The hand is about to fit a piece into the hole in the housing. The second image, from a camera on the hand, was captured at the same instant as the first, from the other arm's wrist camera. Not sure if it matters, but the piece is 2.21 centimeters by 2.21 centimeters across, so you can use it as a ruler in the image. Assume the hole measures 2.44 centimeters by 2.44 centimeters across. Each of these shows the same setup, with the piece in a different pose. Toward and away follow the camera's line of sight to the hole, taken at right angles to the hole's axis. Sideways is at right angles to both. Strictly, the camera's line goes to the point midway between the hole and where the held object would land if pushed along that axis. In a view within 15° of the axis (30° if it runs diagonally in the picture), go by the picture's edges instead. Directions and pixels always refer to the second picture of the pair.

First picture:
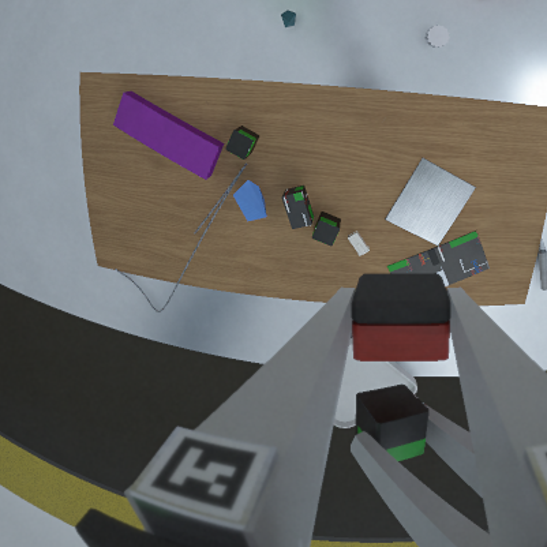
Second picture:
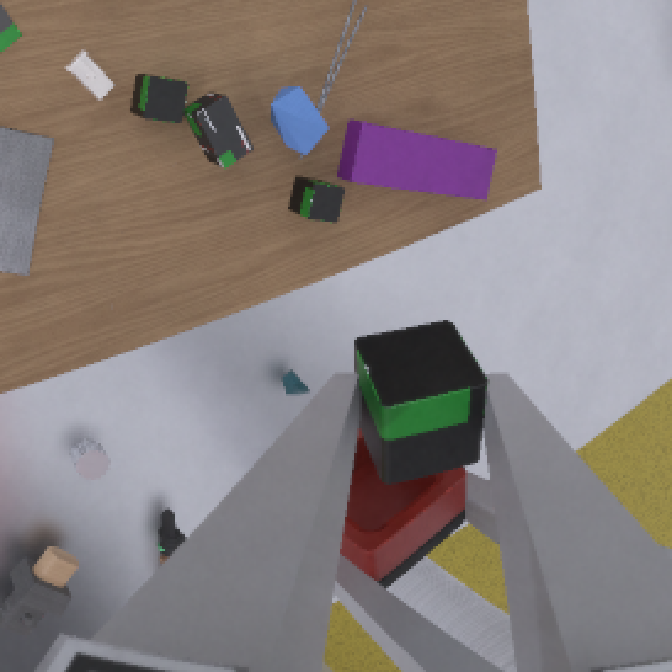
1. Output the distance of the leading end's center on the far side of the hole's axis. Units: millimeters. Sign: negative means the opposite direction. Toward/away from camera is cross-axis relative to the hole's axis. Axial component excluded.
-8
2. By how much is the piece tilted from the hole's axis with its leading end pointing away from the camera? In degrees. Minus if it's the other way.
-2
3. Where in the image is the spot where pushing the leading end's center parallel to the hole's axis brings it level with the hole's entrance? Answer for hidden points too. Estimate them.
[419, 494]
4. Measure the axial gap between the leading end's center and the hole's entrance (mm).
22 mm

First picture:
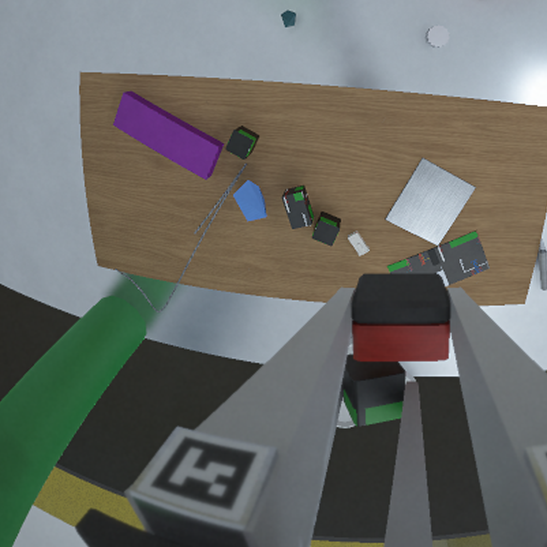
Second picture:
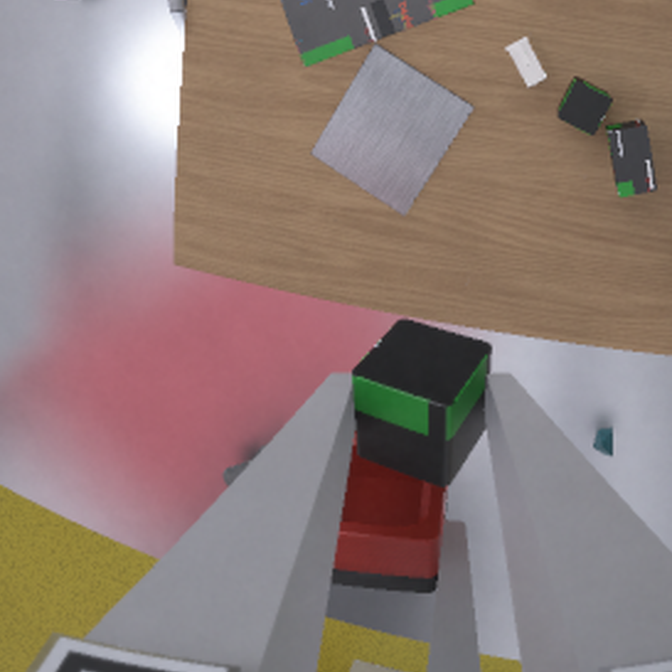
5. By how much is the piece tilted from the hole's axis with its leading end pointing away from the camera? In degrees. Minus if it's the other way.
0
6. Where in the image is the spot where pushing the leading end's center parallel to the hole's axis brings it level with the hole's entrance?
[422, 476]
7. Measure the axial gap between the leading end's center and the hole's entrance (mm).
12 mm

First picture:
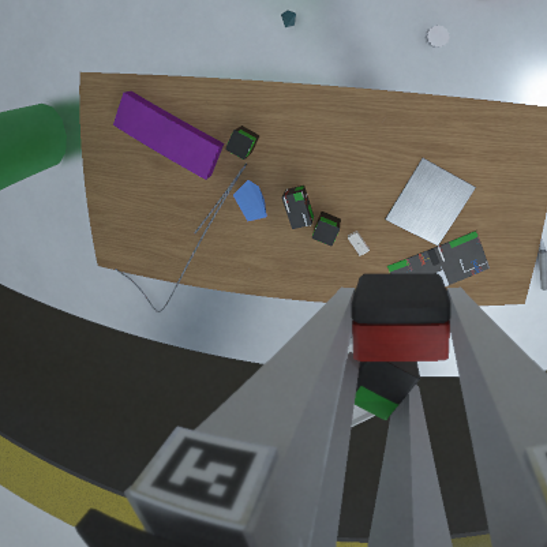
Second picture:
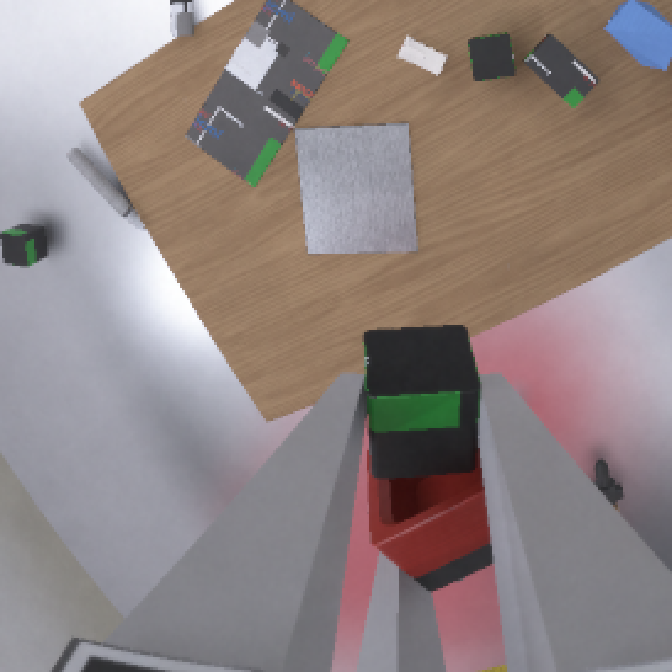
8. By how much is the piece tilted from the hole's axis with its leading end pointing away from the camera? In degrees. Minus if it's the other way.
20
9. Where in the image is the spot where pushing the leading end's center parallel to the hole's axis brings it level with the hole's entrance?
[436, 458]
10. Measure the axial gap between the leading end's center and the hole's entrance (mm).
7 mm
